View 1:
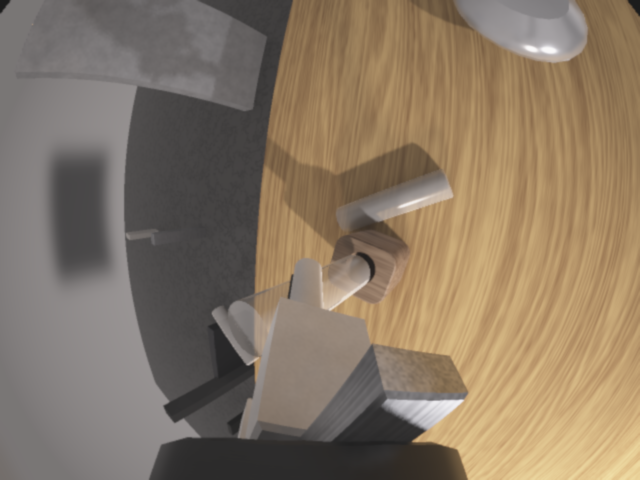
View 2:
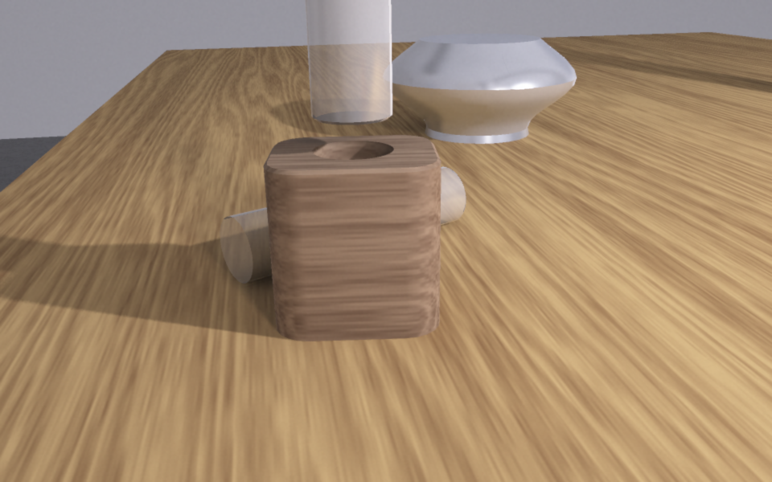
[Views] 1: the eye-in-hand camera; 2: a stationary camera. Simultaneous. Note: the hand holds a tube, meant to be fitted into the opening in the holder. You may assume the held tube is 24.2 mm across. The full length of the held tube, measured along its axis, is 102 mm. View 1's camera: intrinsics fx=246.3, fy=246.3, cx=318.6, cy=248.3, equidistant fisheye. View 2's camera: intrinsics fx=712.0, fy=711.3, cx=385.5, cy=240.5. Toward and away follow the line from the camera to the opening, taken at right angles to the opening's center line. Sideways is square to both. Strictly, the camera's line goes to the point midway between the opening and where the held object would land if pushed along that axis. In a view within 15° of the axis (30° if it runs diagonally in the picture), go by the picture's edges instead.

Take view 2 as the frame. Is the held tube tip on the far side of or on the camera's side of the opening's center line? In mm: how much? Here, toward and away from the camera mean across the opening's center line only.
0 mm
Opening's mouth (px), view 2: (353, 149)
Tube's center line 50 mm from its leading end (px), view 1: (317, 292)
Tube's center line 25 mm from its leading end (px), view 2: (349, 30)
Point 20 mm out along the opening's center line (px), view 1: (348, 274)
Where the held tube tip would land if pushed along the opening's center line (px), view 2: (353, 149)
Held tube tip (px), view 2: (352, 117)
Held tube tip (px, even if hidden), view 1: (354, 271)
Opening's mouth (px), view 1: (360, 268)
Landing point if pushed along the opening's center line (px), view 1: (360, 268)
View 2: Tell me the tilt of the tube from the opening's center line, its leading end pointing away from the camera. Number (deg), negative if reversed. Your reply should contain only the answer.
0
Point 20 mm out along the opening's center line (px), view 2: (350, 83)
